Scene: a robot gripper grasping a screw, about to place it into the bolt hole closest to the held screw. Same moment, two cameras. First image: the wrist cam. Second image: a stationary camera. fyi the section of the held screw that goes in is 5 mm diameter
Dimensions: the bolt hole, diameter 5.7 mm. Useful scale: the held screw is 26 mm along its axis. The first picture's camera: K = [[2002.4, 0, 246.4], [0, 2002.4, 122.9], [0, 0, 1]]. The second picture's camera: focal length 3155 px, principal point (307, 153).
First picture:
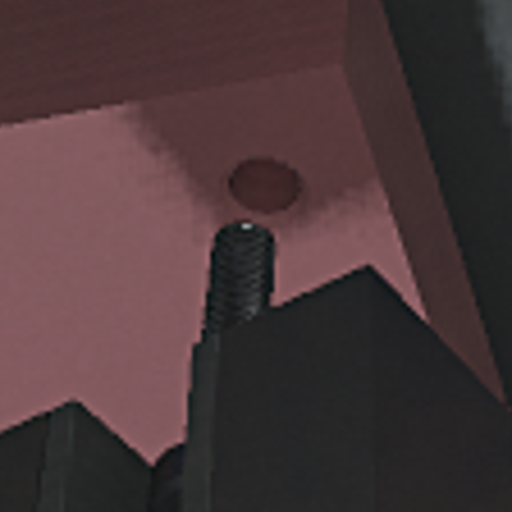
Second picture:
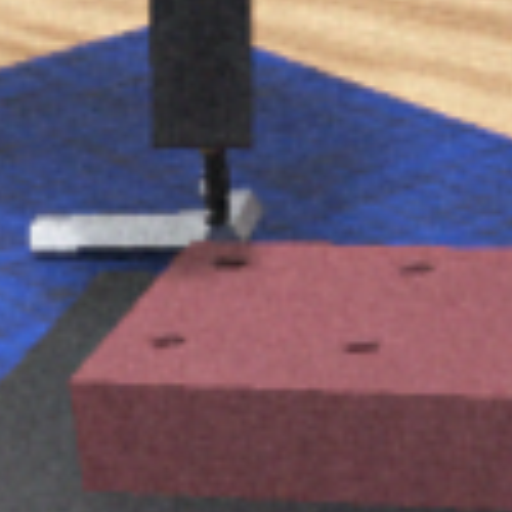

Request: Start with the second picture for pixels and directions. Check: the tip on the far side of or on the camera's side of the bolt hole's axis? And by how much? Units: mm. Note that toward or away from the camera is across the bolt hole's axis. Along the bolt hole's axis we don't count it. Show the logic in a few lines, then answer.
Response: The second picture: tip at (217, 222), bolt hole at (231, 262)
The first picture: tip at (244, 243), bolt hole at (263, 192)
Let g be the gap along the axis, d the offset away from the second picture's camera, and s the offset to the right in the second picture
s ≈ -1.5 mm
In the second picture it looks 7.2 mm out along the axis: 0.93 g + 0.36 d = 7.2
In the first picture it looks 4.0 mm out along the axis: 0.65 g - 0.53 d + 0.55 s = 4.0
Solving: g = 7.6 mm, d = 0.3 mm
Answer: 0.3 mm to the far side
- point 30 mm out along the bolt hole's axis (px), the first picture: (222, 480)
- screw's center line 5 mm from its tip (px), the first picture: (239, 291)
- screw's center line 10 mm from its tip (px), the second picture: (215, 168)
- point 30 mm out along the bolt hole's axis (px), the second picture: (213, 101)
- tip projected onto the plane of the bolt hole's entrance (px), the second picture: (222, 262)
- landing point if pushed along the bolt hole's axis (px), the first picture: (254, 178)
